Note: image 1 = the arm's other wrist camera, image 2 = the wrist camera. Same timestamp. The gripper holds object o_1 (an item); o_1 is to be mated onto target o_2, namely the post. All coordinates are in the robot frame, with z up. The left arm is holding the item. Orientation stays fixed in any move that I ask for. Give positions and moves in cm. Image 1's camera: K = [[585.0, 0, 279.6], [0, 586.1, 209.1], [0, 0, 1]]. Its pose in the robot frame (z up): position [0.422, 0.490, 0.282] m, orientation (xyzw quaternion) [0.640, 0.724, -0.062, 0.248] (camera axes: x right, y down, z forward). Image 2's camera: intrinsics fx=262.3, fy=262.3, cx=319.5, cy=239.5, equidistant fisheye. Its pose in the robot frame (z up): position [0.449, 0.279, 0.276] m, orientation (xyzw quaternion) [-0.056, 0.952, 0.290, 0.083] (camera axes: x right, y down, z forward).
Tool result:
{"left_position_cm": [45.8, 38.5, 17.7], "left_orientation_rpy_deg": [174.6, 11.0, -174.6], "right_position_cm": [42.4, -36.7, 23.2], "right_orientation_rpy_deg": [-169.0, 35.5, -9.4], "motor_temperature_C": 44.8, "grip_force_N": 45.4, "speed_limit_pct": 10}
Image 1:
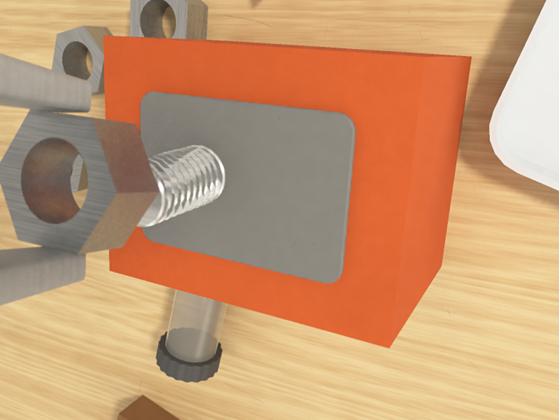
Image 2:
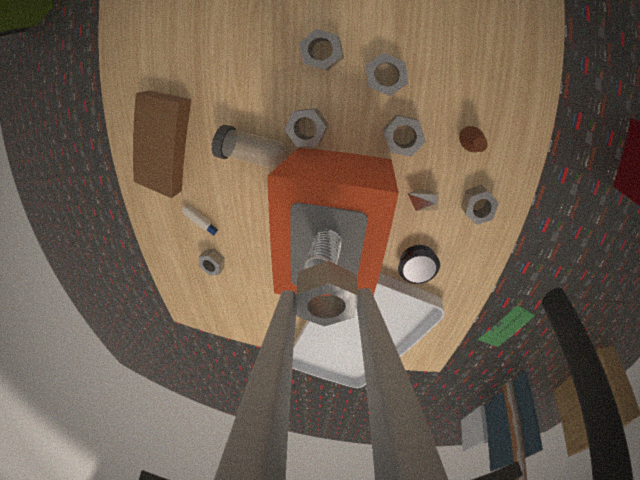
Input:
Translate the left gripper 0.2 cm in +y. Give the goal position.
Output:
[45.8, 38.7, 17.7]
